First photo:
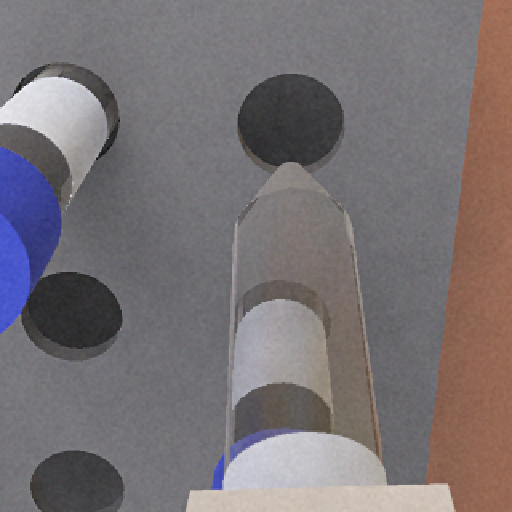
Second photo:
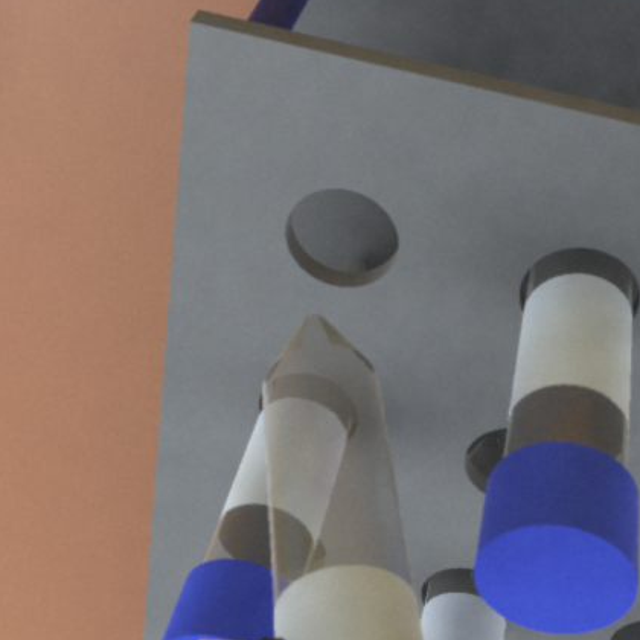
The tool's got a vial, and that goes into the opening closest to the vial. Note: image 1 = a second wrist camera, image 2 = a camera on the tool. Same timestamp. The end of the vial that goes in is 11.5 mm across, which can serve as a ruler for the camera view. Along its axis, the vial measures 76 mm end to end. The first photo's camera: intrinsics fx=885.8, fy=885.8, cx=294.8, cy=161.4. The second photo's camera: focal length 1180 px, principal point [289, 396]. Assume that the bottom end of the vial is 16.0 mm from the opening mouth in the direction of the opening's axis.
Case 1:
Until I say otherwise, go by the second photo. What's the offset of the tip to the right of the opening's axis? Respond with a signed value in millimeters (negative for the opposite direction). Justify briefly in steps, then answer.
Tip at [313, 325], opening at [341, 239]
Gap along the axis ≈ 16.0 mm
Pushed straight in, it lands at [343, 242]
Its miss has a component of 3.3 px to the right
Scale that way ≈ 8.72 px/mm
Offset = 3.3 / 8.72 = 0.4 mm
Answer: +0.4
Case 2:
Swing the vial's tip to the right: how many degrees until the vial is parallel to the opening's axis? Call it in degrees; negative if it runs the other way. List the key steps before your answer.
Tip at [313, 325]
30 mm back along its center line: [337, 540]
If it were straight, that would be at [238, 531]
The difference has a component of 96.0 px to the right
At about 11.65 px/mm, that's 96.0 / 11.65 = 8.2 mm
Its rear end leans asin(8.2 / 30) = 16° that way, so its tip points to the left
Answer: +16
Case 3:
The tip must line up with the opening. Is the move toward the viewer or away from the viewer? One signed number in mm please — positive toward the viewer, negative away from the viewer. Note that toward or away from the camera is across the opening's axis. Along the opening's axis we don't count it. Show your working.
The second photo: tip at [313, 325], opening at [341, 239]
The first photo: tip at [290, 172], opening at [291, 126]
Let g be the gap along the axis, d the offset away from the second photo's camera, and s the offset to the right in the second photo
s ≈ 0.4 mm
In the second photo it looks 9.3 mm out along the axis: 0.57 g + 0.82 d = 9.3
In the first photo it looks -0.3 mm across the axis (right is positive): -0.97 d - 0.23 s = -0.3
Solving: g = 16.0 mm, d = 0.2 mm
Answer: +0.2
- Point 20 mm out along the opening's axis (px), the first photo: [294, 182]
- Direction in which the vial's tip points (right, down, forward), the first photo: [-0.03, -0.58, 0.82]
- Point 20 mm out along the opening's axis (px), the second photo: [302, 344]
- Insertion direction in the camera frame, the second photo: [0.23, -0.64, 0.74]
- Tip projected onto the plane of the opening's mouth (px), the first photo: [288, 128]
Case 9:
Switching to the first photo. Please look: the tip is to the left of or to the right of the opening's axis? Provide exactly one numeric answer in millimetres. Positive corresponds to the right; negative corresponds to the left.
-0.3
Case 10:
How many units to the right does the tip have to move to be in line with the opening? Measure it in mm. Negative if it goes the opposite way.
+0.3
